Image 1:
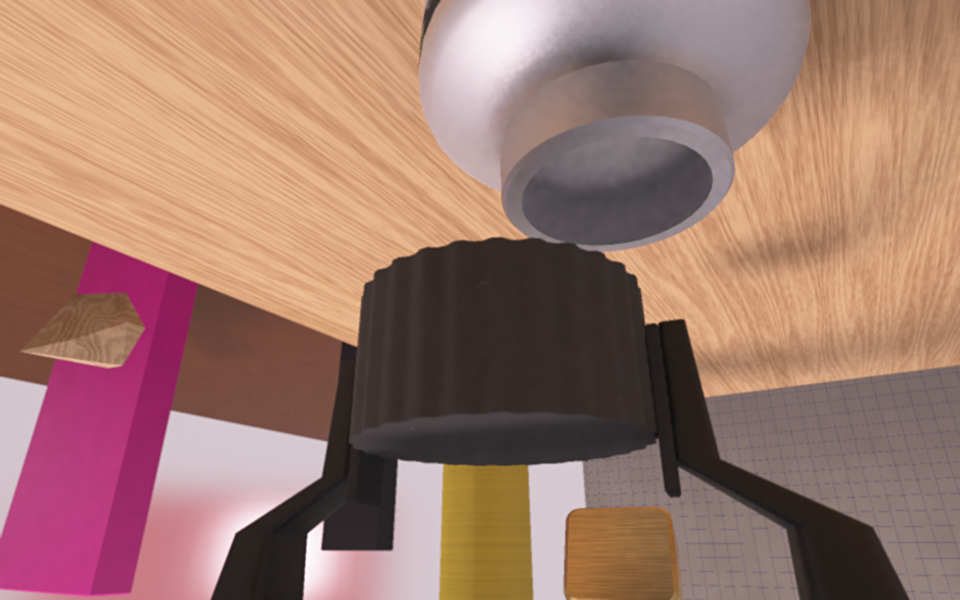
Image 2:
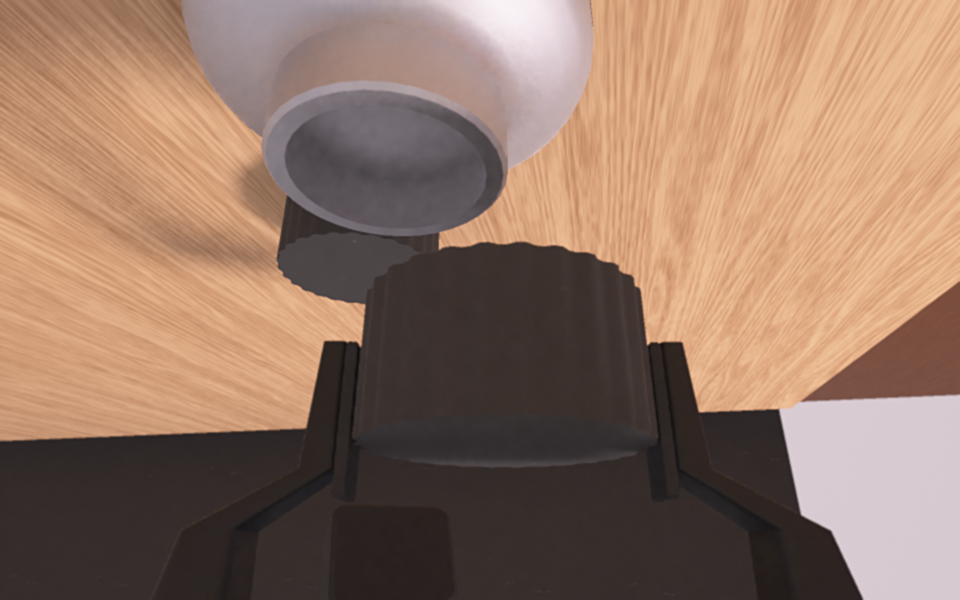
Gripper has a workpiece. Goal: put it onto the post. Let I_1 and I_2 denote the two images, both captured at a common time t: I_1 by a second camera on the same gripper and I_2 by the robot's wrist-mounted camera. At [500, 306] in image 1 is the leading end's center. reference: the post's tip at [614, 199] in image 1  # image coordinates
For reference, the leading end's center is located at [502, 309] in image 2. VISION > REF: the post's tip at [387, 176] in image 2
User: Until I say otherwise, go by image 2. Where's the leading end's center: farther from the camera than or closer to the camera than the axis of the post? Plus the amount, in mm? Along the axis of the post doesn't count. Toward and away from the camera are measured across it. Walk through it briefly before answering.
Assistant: Image 2: leading end at [502, 309], post at [387, 176]
Image 1: leading end at [500, 306], post at [614, 199]
Let g be the gap along the axis, d the offset away from image 2's camera, and s the offset to the right in image 2
s ≈ 23.7 mm
In image 2 it looks 22.9 mm out along the axis: 0.81 g + 0.58 d - 0.07 s = 22.9
In image 1 it looks 17.1 mm out along the axis: 0.84 g - 0.55 d = 17.1
Solving: g = 25.1 mm, d = 7.3 mm
Answer: farther, 7.3 mm
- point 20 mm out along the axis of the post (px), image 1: [623, 283]
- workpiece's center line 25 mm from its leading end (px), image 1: [503, 434]
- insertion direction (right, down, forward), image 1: [0.00, -0.92, 0.39]
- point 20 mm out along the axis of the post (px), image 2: [380, 264]
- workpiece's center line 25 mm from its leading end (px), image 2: [503, 436]
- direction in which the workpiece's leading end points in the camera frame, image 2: [0.01, -0.92, 0.39]
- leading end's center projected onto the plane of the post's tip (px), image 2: [501, 202]
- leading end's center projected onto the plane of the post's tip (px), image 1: [498, 198]
